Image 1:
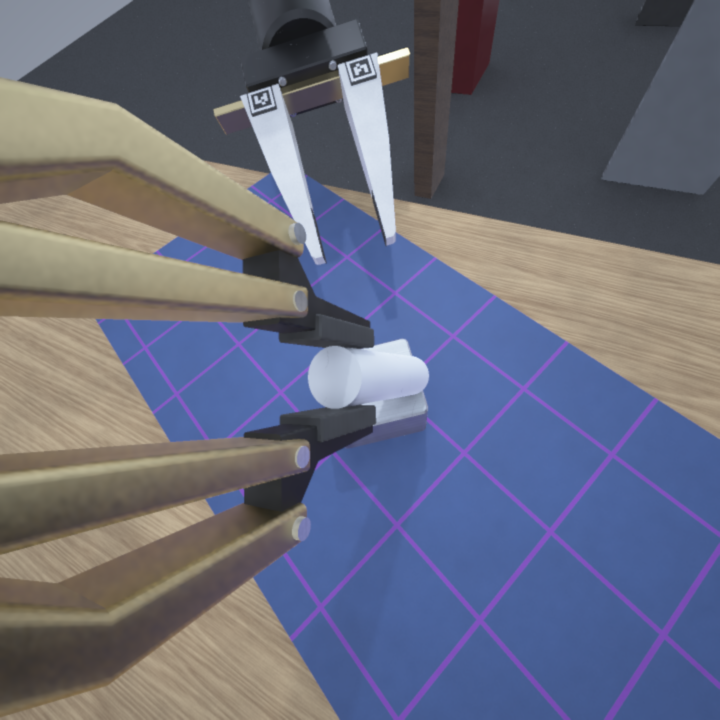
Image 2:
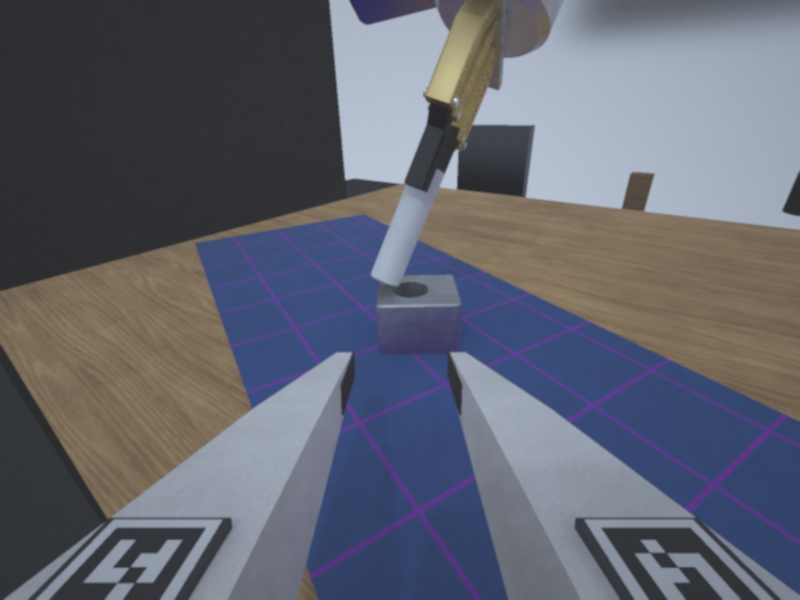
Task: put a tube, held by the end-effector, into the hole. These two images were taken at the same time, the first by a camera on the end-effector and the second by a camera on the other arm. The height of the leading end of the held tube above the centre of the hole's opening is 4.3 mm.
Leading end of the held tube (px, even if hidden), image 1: (410, 375)
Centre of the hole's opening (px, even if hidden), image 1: (378, 380)
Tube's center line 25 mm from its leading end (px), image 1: (391, 375)
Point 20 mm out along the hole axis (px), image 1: (373, 363)
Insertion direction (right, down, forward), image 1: [0.14, 0.44, 0.89]
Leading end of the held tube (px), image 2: (384, 281)
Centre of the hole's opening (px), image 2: (410, 289)
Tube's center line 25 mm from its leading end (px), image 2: (399, 243)
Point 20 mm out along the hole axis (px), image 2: (410, 259)
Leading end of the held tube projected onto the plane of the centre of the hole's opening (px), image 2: (384, 287)
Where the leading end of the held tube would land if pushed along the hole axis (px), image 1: (410, 378)
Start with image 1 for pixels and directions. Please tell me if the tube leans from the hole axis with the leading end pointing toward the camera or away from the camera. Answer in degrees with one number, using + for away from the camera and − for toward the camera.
21
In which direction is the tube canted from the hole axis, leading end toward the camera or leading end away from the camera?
Away
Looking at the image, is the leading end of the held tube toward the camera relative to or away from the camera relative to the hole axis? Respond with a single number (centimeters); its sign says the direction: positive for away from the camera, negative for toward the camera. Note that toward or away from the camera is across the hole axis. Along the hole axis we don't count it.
-0.18
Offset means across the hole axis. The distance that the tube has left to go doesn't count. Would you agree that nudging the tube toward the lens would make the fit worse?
Yes
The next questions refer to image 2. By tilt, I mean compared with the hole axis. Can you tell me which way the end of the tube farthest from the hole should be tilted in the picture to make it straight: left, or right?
Left
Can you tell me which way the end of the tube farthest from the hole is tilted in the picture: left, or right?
Right
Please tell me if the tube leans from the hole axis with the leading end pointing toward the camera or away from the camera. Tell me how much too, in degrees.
Toward, 18°
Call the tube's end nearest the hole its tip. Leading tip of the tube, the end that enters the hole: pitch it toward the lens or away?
Away
